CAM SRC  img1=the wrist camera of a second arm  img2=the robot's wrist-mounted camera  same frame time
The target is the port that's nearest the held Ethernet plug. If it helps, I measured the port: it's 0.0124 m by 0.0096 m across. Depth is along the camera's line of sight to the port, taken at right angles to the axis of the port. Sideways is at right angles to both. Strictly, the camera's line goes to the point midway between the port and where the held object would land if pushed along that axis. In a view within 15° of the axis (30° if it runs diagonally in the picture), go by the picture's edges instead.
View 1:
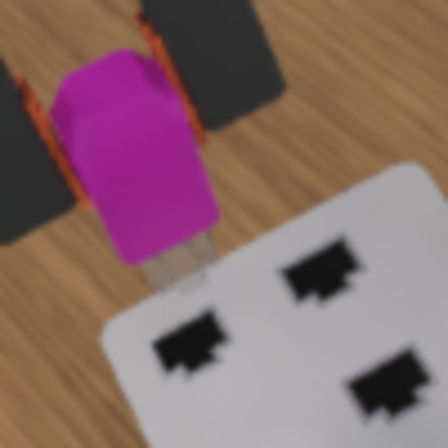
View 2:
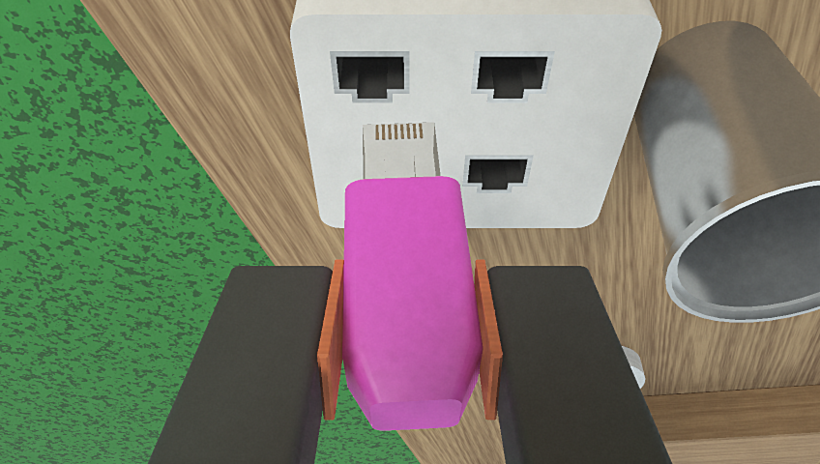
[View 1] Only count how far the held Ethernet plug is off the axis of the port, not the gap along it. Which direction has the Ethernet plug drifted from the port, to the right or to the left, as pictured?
It has drifted to the right.
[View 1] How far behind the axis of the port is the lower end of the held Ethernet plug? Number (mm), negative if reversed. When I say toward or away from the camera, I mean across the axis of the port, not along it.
1
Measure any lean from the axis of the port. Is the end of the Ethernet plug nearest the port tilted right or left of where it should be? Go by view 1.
left
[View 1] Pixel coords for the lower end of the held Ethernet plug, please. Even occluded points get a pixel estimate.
(182, 266)
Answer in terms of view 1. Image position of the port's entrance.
(188, 341)
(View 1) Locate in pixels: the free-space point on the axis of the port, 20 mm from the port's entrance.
(154, 286)
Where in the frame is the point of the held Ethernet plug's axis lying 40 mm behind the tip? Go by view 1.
(118, 118)
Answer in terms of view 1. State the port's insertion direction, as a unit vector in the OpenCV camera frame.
[0.09, 0.45, 0.89]
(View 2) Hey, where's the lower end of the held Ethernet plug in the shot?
(398, 137)
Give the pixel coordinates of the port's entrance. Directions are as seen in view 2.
(370, 73)
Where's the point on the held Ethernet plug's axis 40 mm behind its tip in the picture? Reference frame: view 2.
(412, 354)
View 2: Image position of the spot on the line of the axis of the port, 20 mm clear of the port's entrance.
(366, 145)
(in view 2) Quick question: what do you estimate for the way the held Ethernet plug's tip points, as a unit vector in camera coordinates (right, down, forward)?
[-0.05, -0.78, 0.63]
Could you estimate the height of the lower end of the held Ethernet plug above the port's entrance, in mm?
19 mm
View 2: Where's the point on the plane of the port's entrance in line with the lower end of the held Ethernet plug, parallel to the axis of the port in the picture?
(399, 67)
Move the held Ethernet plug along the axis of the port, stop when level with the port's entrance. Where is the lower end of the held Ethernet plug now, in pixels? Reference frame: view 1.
(213, 321)
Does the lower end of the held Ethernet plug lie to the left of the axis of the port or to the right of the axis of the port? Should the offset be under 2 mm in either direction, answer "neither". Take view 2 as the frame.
right
